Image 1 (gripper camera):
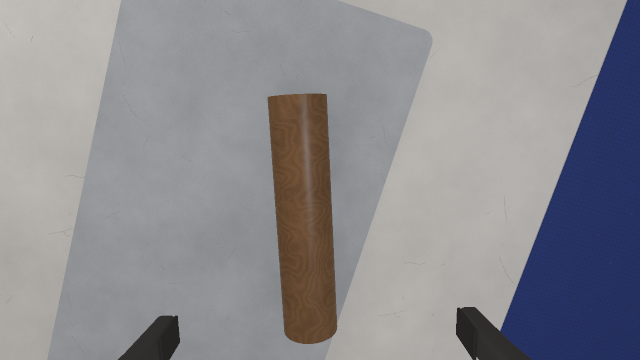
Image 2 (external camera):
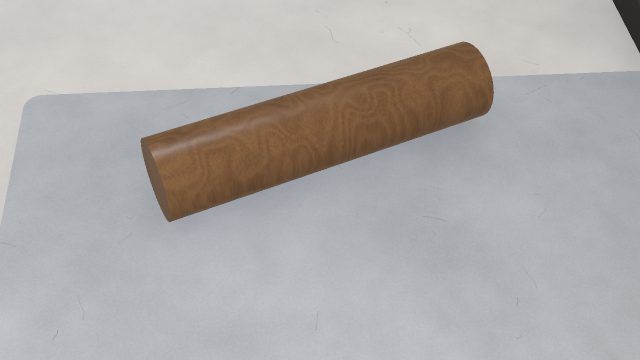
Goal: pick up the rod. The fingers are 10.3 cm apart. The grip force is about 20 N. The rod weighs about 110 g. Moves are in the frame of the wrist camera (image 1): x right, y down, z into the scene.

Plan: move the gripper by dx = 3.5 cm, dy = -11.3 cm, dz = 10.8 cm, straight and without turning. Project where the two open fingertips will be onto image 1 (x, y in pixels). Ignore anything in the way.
(294, 93) and (448, 90)

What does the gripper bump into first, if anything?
The rod

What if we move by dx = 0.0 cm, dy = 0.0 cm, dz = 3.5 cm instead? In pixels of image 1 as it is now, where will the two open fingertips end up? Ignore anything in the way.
(208, 297) and (427, 291)

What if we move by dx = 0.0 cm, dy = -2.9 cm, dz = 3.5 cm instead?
(208, 234) and (428, 229)
